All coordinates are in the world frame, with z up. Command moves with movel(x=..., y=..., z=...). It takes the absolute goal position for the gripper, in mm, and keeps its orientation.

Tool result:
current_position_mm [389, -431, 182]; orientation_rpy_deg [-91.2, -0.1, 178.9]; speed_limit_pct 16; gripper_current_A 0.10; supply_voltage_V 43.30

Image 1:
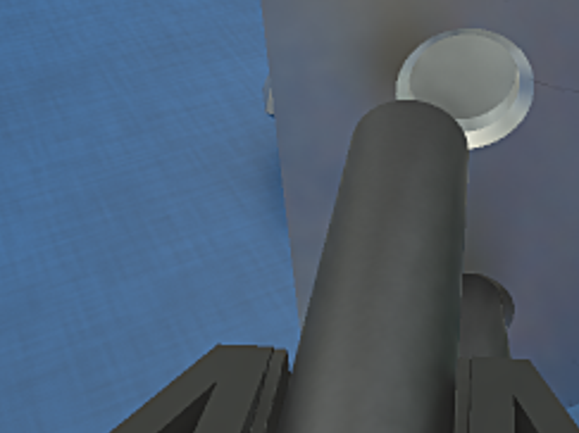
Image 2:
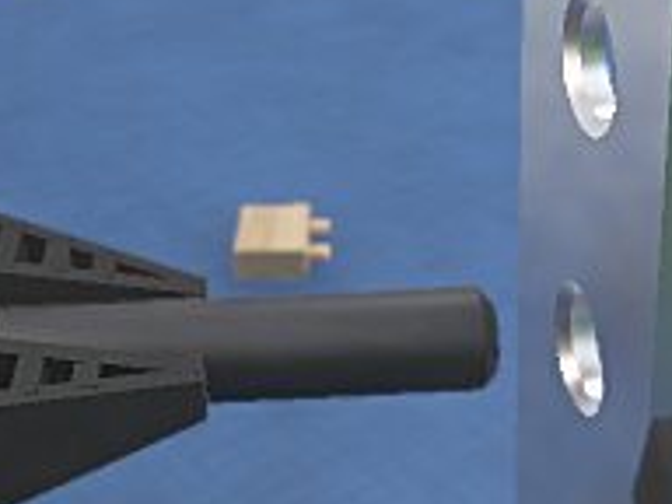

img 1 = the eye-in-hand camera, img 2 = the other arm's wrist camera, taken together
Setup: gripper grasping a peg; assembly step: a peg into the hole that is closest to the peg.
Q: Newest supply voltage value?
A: 43.30 V
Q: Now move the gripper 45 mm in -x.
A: movel(x=344, y=-431, z=182)
